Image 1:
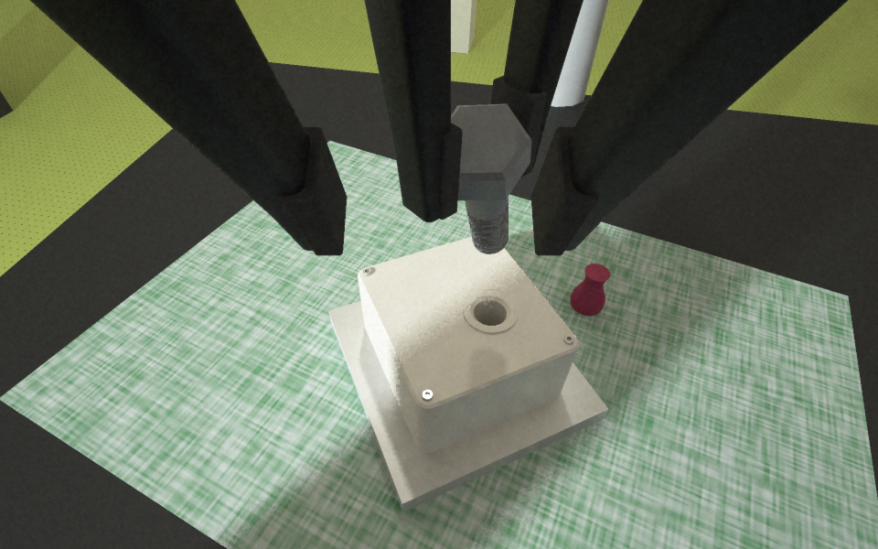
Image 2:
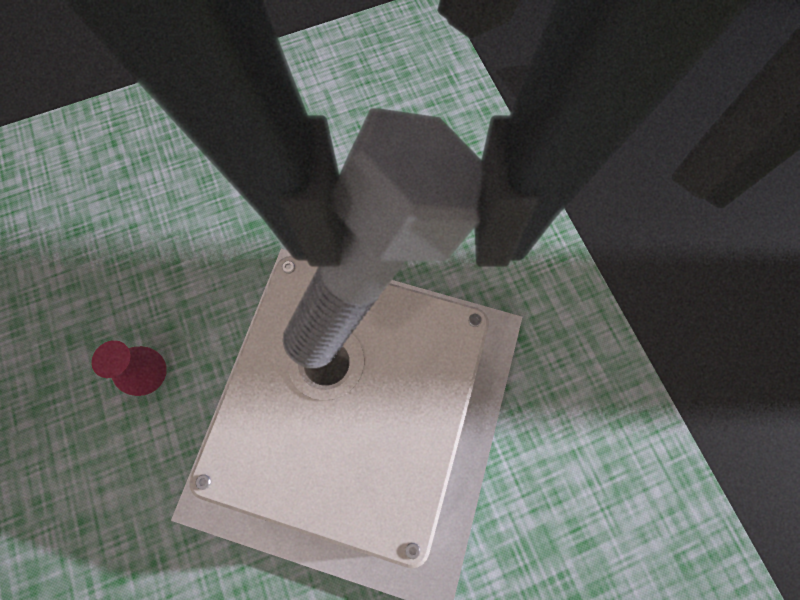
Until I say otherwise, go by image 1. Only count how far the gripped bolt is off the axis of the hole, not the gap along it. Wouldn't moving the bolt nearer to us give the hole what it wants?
Yes
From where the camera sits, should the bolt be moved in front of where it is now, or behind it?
in front
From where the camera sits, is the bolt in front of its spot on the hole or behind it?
behind
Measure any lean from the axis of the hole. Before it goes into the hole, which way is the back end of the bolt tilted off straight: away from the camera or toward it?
The back end is tilted 28° toward the camera.
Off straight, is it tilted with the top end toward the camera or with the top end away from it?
Top toward
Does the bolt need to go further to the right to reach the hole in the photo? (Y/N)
Y
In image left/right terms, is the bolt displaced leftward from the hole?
Yes
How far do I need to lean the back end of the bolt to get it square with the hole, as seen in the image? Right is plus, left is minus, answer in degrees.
4°
